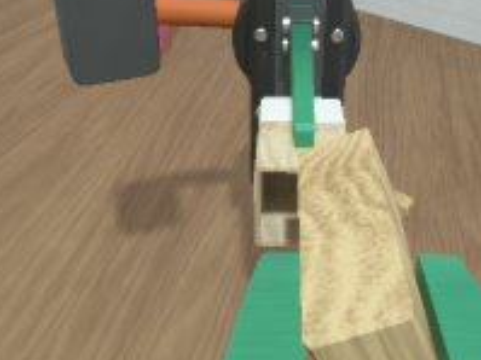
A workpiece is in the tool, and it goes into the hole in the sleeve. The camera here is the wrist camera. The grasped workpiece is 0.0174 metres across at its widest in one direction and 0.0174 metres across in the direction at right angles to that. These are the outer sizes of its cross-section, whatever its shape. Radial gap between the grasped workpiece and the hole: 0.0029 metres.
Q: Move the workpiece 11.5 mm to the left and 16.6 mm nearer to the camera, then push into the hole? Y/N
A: No. That move goes the wrong way. Roll the workpiece 24° clockwise, as seen from its back end. Move the workpiece 11.5 mm to the left and 16.6 mm further from the camera. Then push it straight in.
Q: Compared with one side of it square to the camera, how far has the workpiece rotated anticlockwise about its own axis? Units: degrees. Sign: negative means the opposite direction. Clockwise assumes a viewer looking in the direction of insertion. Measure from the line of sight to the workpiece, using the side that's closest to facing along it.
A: 13
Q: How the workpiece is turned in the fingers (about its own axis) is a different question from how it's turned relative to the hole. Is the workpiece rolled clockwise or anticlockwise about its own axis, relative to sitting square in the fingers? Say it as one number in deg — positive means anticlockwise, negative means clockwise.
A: 24
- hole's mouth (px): (302, 209)
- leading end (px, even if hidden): (344, 167)
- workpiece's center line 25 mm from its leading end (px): (355, 232)
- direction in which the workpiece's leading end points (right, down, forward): [0.00, -0.47, 0.88]
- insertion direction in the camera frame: [0.00, -0.47, 0.88]
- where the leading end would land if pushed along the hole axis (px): (342, 151)
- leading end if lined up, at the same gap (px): (303, 226)
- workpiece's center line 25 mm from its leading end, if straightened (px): (355, 232)
